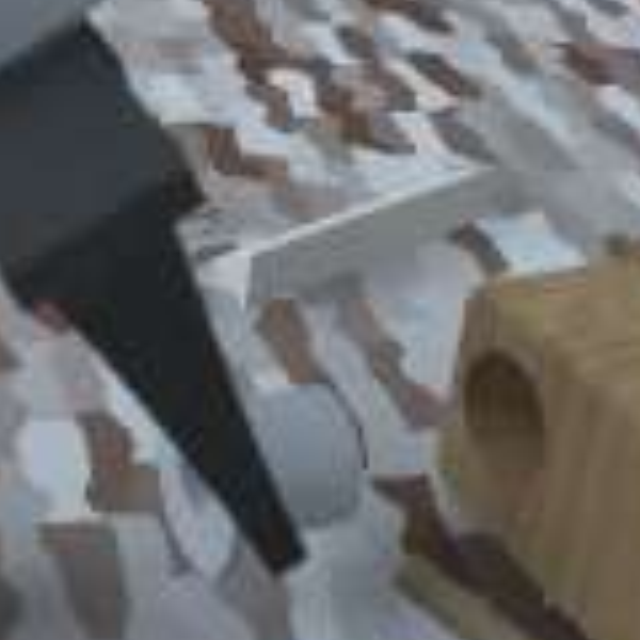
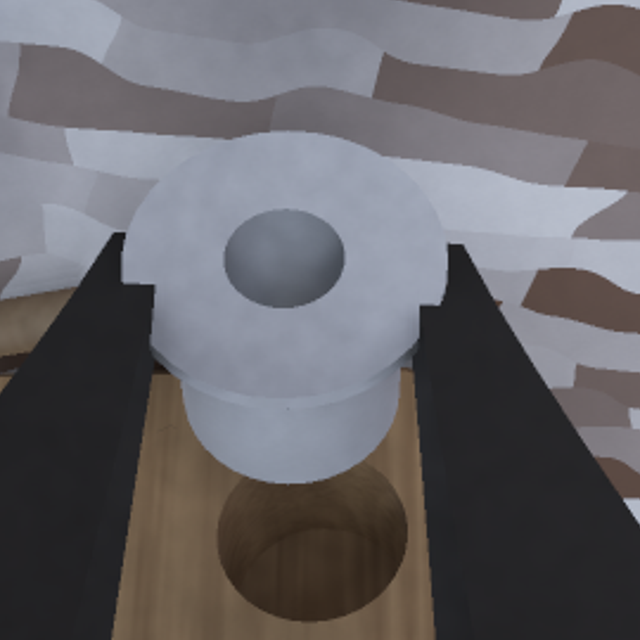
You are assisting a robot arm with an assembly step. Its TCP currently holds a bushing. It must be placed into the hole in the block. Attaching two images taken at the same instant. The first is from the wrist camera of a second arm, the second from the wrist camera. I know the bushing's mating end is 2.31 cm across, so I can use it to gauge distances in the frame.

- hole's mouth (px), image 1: (503, 417)
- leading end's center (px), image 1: (328, 454)
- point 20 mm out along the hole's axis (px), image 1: (403, 438)
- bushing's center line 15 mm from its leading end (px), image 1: (245, 468)
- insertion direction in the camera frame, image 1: [0.92, -0.13, 0.36]
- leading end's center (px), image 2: (291, 387)
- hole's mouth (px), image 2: (311, 532)
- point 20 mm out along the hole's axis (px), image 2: (300, 454)
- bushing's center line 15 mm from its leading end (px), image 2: (287, 310)
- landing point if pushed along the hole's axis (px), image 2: (312, 532)
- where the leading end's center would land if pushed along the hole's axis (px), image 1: (502, 417)

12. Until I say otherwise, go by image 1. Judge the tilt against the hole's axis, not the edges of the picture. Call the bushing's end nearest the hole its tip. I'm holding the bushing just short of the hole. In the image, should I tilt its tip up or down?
Up

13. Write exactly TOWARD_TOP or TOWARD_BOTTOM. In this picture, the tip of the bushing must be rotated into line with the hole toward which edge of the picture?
TOWARD_TOP

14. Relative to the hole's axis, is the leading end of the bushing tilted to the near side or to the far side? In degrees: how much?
near side, 2 deg
